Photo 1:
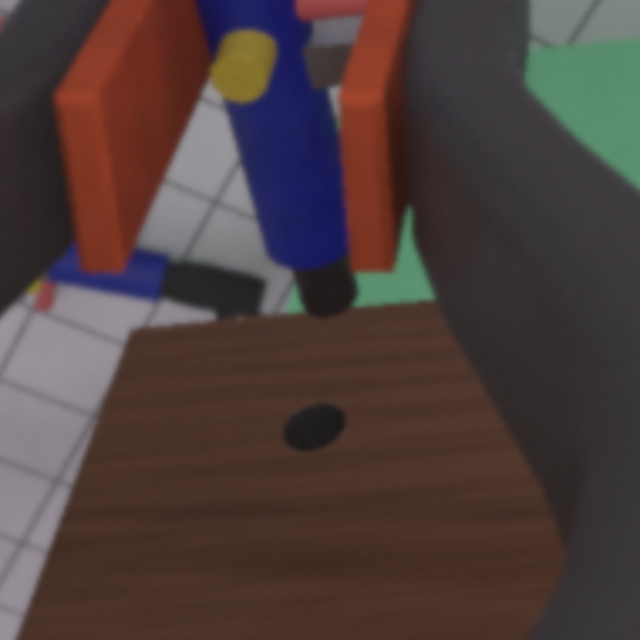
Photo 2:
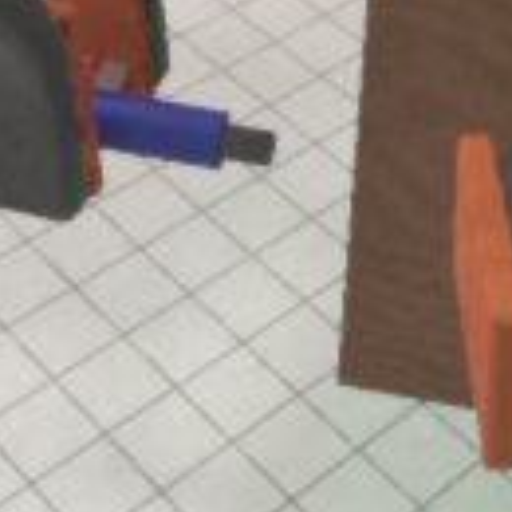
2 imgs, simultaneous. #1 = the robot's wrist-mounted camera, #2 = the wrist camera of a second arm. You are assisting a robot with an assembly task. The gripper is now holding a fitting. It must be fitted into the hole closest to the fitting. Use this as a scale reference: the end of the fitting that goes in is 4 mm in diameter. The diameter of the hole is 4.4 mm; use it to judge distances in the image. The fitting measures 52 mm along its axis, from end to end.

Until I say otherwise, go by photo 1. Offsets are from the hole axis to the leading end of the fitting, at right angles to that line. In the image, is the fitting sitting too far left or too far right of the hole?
Right
